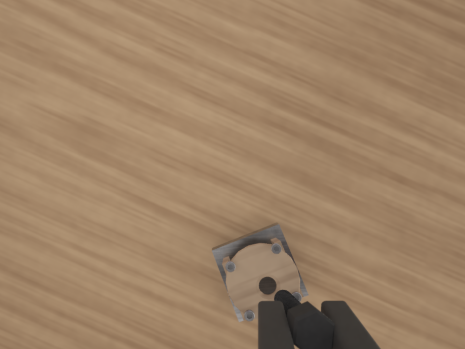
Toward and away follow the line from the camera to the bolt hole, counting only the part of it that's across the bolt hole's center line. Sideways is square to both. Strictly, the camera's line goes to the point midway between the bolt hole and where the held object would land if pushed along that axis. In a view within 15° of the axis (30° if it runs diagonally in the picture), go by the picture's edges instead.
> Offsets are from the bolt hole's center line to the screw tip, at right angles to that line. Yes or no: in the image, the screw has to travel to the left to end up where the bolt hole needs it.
Yes
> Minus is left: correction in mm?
-4 mm
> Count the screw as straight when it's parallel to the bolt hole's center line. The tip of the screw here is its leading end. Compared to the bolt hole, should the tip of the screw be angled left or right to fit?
Right.
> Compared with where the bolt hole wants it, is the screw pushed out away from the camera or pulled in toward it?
Pushed out
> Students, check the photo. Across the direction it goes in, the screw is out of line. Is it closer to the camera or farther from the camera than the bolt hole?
Farther
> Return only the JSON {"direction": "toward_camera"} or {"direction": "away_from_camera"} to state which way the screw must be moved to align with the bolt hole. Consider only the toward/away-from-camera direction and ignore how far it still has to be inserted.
{"direction": "toward_camera"}
